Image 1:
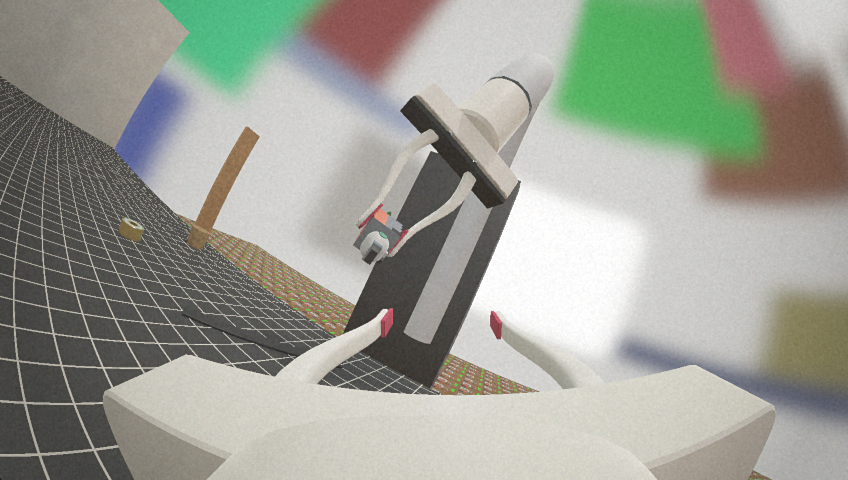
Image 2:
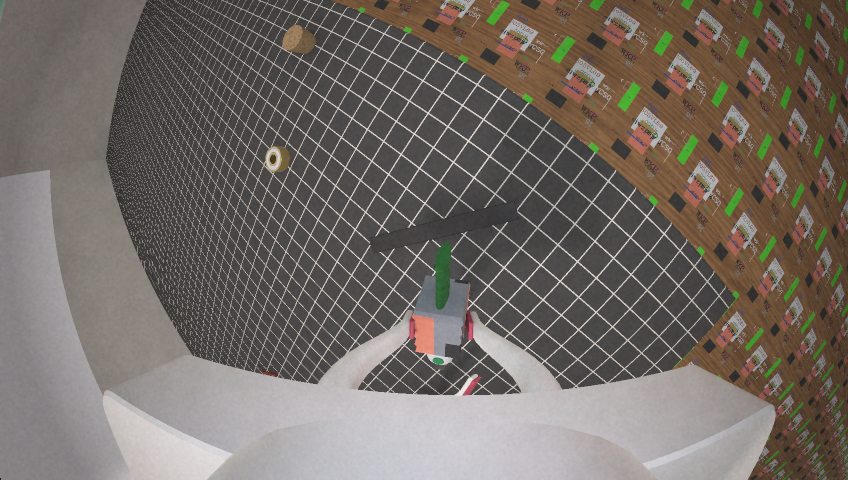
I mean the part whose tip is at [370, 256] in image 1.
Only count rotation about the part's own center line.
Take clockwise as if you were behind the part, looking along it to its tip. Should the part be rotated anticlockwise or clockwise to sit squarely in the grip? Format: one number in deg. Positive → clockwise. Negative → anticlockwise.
-10

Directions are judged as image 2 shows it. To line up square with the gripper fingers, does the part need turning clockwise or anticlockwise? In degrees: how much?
anticlockwise, 10 degrees
